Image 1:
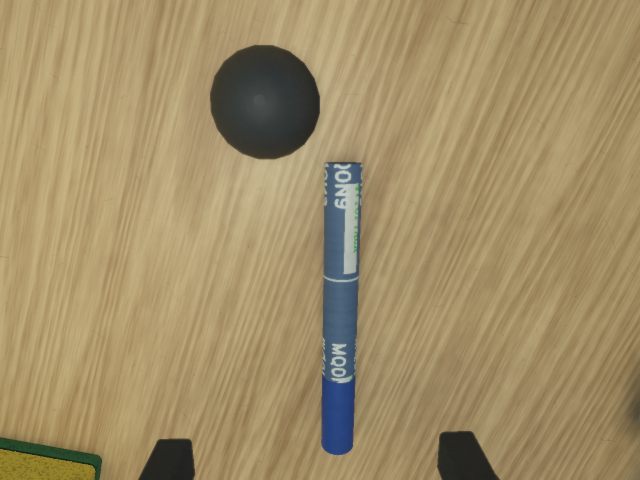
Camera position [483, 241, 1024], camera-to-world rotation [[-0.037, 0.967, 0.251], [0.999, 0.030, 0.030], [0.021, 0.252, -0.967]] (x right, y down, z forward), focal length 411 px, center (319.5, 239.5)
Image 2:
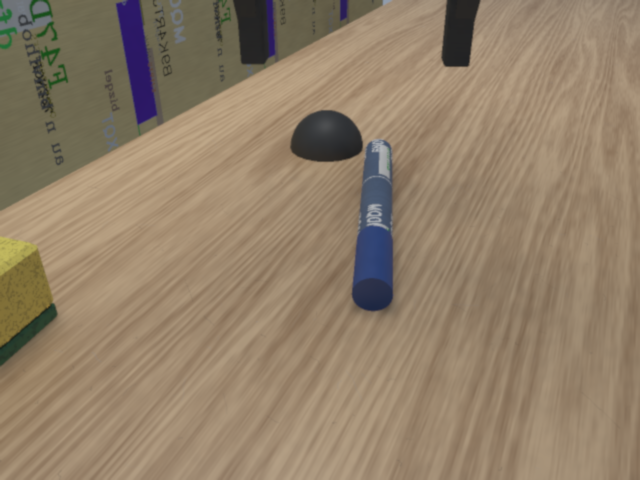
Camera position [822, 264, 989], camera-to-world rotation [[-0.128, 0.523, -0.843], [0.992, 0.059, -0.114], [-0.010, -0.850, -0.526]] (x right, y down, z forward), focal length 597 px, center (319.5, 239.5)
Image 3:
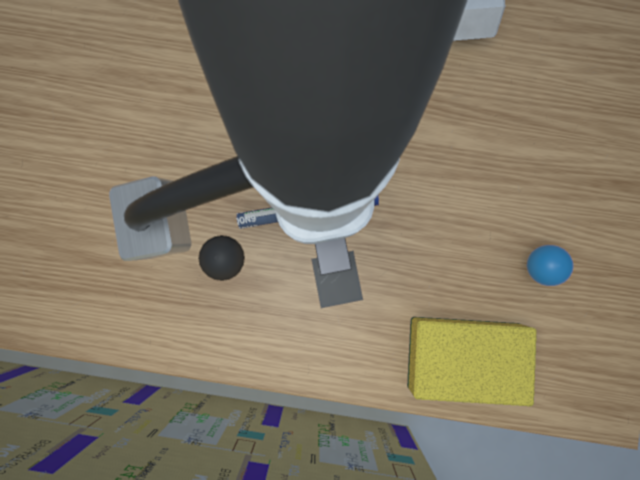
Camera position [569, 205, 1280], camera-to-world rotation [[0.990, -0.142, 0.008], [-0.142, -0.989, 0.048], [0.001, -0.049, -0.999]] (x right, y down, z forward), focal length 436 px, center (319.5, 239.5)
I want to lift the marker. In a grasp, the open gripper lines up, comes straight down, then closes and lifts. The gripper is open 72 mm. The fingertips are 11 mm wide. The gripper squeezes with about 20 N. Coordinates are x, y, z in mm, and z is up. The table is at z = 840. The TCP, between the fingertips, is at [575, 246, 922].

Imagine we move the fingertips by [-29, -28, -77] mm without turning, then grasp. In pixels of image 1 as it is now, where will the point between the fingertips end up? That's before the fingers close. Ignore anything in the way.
[255, 271]

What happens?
A finger hits the marker on the way in.
